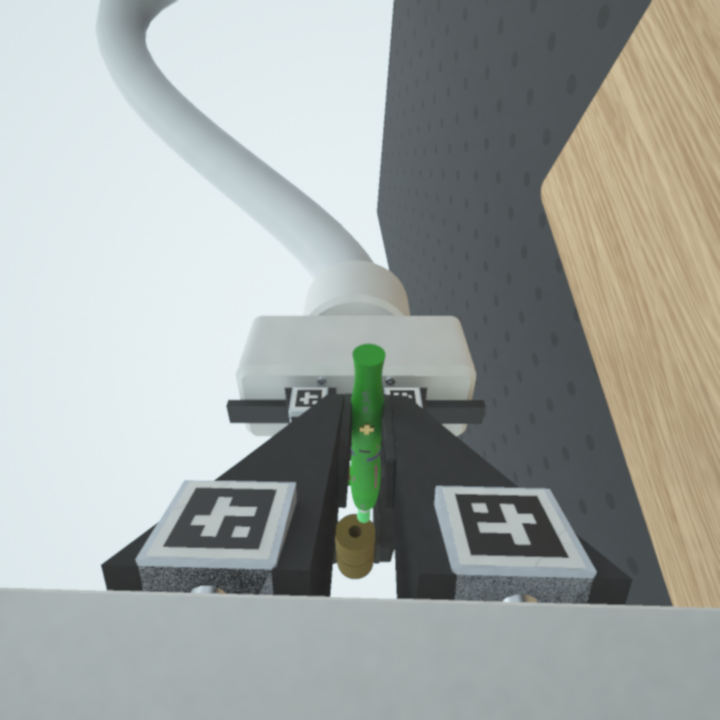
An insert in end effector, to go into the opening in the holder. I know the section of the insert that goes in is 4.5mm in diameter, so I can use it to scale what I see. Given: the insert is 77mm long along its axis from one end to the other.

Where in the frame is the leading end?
[363, 517]
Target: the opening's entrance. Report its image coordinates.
[355, 531]
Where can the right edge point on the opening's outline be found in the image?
[361, 531]
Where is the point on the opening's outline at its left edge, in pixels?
[348, 531]
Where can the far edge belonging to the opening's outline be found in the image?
[355, 525]
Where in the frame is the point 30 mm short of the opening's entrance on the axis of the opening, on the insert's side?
[354, 483]
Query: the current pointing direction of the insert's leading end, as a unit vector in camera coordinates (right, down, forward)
[-0.01, 0.74, 0.67]
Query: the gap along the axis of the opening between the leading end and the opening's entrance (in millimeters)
8.8 mm
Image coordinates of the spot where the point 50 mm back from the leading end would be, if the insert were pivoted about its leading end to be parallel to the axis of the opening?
[365, 422]
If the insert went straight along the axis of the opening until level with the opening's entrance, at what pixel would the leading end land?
[363, 530]
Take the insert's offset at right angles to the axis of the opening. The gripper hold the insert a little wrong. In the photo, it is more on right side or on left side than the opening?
Right side
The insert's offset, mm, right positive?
3.1 mm
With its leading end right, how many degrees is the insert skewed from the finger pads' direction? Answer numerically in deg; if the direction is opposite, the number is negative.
0
